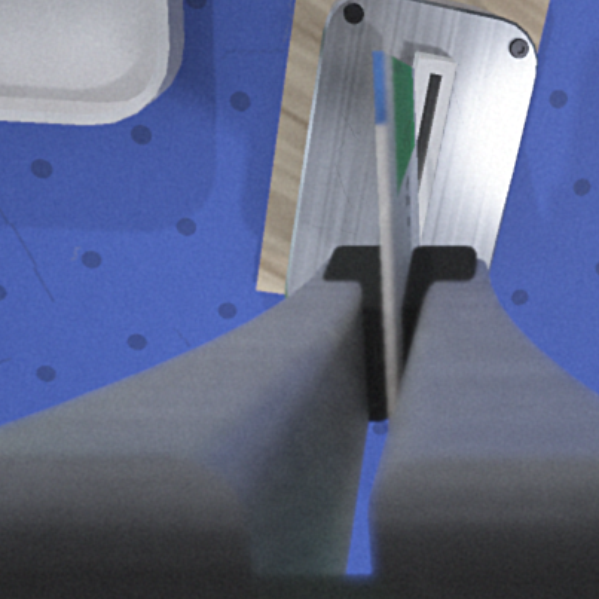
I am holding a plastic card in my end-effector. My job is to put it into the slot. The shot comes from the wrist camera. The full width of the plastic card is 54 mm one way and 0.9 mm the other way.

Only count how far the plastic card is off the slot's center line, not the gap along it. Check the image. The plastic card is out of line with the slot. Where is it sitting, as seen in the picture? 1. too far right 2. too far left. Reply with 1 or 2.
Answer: 1

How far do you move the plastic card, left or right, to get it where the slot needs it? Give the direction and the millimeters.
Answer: 1 mm left

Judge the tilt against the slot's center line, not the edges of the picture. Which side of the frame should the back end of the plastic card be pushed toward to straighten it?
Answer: Right

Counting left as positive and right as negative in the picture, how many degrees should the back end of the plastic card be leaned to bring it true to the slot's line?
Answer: -4°

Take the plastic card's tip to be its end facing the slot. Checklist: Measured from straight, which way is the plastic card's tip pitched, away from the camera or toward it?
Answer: The tip is pitched 10° away from the camera.

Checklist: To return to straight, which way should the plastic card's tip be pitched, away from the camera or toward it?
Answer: The tip should be pitched 10° toward the camera.

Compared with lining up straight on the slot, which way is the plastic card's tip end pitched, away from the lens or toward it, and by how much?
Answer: Away from the lens, 10°

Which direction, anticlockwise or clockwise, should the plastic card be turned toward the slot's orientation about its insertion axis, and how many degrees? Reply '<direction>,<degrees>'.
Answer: clockwise,13

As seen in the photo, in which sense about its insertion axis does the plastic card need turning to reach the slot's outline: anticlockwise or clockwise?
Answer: clockwise

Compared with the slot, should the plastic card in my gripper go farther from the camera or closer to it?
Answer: It should go farther from the camera.
